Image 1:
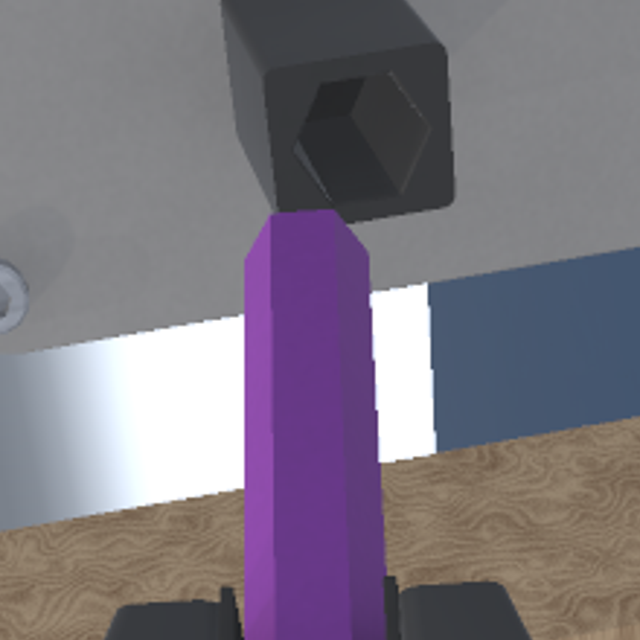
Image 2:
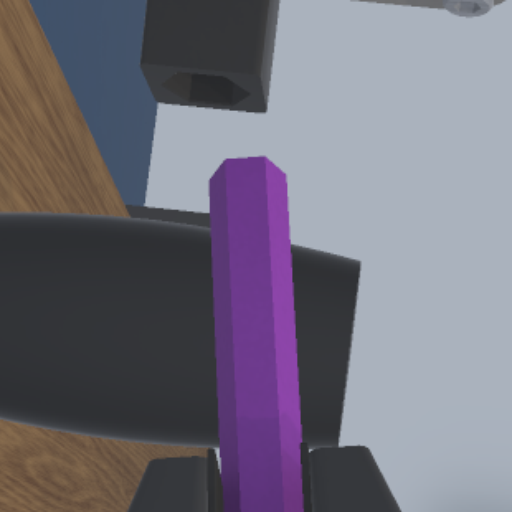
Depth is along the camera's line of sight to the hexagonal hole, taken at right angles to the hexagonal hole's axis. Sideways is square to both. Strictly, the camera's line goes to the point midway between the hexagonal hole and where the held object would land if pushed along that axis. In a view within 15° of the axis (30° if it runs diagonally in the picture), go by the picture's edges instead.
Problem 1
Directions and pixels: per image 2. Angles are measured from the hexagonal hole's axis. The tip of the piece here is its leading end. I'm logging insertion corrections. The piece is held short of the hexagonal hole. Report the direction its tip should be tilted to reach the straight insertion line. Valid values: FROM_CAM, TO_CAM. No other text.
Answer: TO_CAM
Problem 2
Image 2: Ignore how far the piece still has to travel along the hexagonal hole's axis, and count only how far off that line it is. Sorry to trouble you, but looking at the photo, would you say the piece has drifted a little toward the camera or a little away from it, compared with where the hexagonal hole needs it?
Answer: toward
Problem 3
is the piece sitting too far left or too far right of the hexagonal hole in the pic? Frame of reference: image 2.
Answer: too far right
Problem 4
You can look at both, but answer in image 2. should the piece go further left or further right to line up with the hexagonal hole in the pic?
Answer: further left
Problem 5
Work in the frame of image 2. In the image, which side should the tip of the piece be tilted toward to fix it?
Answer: Right
